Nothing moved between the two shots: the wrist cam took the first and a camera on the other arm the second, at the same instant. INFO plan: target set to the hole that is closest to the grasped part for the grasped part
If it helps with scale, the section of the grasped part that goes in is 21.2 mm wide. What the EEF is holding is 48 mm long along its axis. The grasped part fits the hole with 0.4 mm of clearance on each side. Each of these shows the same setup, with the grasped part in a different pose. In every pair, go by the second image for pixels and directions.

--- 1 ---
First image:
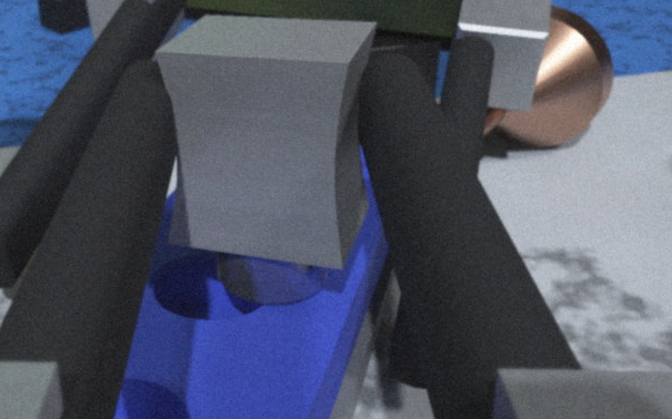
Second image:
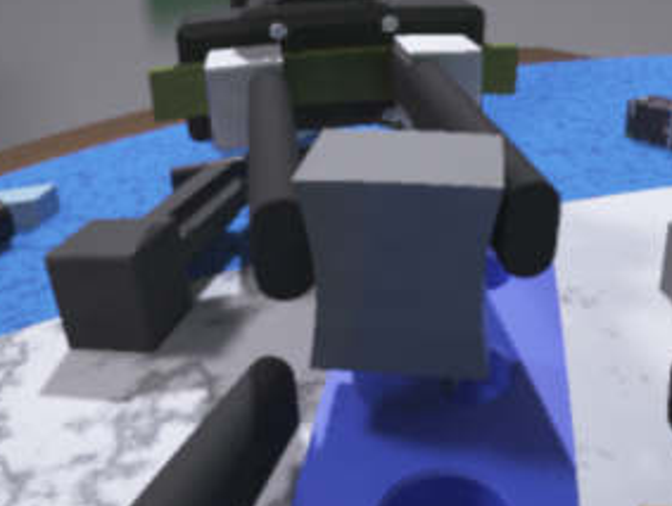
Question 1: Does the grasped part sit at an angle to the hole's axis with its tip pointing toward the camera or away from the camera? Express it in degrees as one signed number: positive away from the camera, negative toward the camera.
-1
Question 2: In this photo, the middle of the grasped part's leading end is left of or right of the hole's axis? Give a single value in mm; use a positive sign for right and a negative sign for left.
-11.0
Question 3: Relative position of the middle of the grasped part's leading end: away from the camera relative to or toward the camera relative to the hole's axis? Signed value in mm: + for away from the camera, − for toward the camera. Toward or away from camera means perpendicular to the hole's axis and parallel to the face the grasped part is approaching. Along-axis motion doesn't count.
-5.3
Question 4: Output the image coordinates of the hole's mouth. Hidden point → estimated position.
(458, 368)
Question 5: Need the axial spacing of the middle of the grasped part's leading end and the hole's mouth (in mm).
0.8 mm

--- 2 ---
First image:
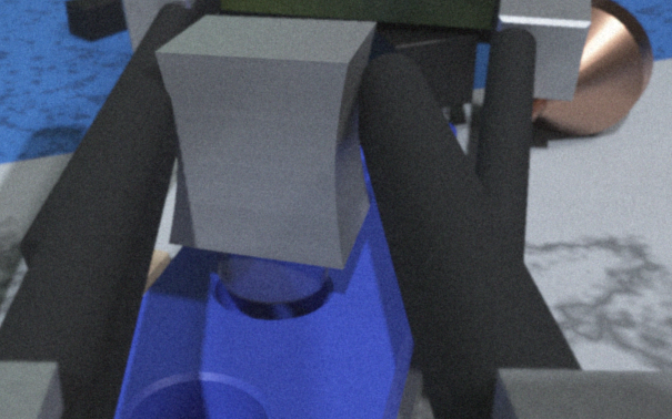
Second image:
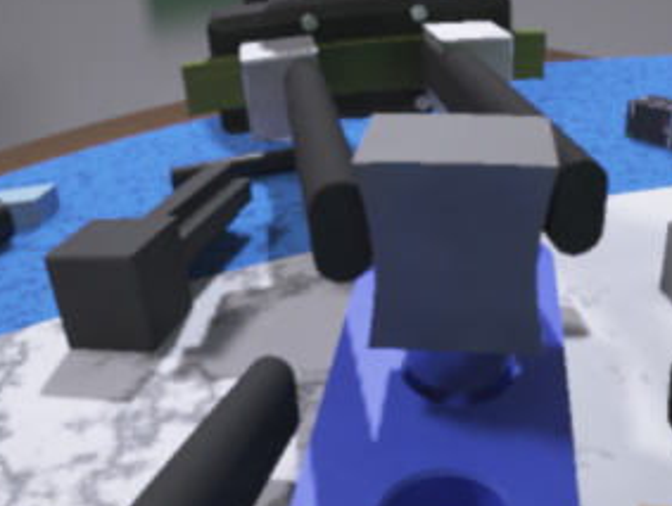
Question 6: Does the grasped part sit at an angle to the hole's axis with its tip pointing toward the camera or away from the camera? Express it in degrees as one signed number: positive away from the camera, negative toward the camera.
0
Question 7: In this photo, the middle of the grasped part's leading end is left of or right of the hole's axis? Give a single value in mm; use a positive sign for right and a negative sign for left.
-0.2
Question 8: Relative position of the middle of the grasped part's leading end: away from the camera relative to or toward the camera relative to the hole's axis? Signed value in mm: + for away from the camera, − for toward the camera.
-0.2
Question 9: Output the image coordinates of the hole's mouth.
(458, 368)
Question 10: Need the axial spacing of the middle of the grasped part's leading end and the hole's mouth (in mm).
2.2 mm

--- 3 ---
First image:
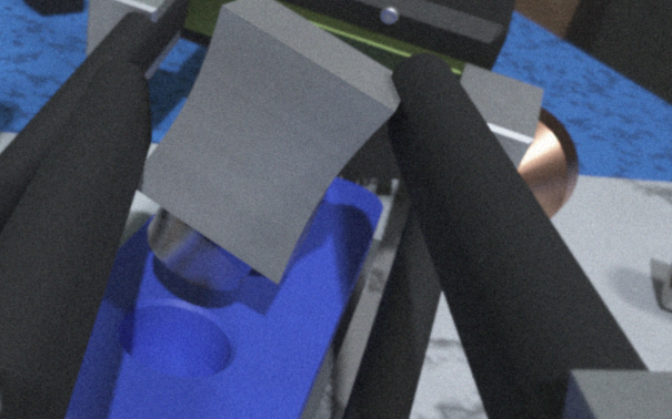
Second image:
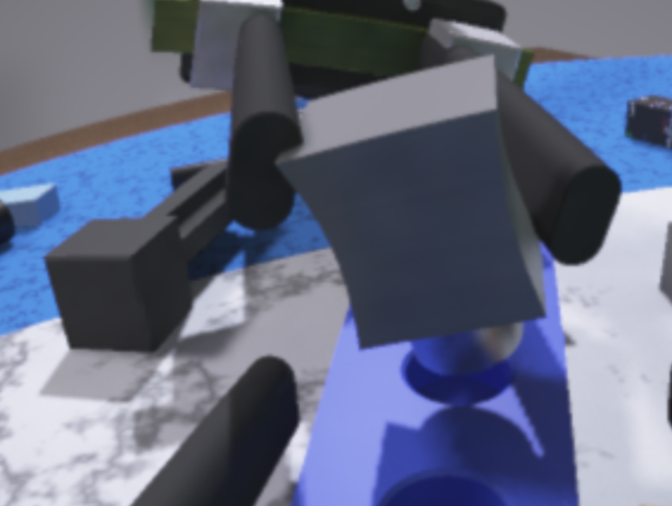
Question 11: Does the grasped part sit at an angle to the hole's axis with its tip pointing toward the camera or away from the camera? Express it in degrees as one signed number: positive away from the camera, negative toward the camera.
4
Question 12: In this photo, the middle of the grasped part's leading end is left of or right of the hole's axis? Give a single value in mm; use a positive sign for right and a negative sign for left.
2.0
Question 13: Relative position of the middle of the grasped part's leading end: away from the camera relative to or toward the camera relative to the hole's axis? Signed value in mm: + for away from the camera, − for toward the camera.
-8.2
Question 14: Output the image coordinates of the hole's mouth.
(458, 368)
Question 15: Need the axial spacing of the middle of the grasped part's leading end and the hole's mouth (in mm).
13.3 mm

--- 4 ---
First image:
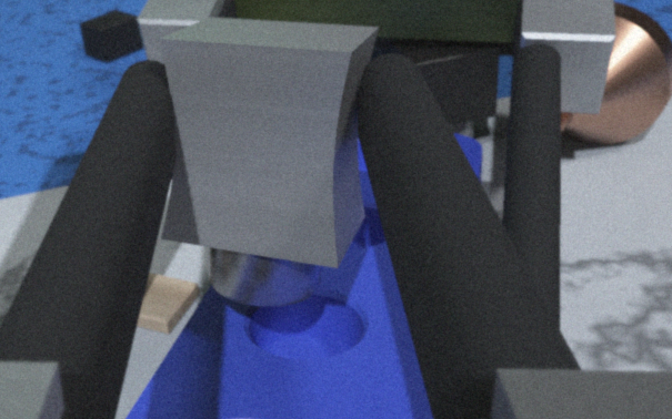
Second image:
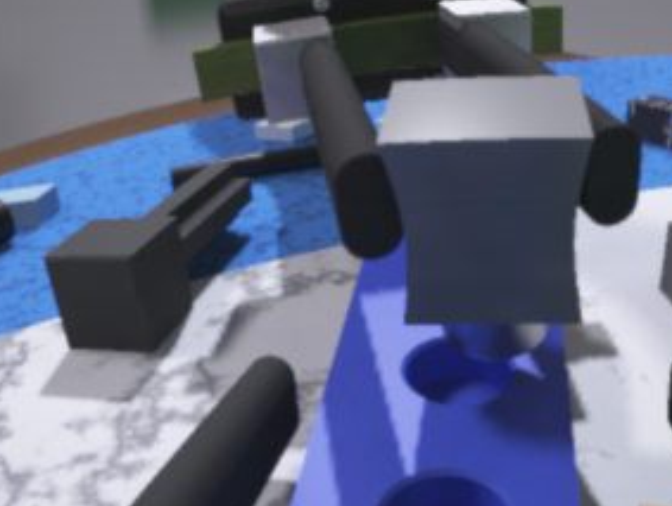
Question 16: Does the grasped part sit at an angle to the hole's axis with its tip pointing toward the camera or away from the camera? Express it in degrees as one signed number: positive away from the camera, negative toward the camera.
7
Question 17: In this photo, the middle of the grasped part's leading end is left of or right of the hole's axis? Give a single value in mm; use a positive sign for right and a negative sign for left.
7.1
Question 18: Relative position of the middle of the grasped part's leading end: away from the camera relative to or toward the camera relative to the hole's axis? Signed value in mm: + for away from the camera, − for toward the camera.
1.9
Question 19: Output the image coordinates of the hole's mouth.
(458, 368)
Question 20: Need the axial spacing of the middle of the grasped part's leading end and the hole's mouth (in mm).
9.3 mm
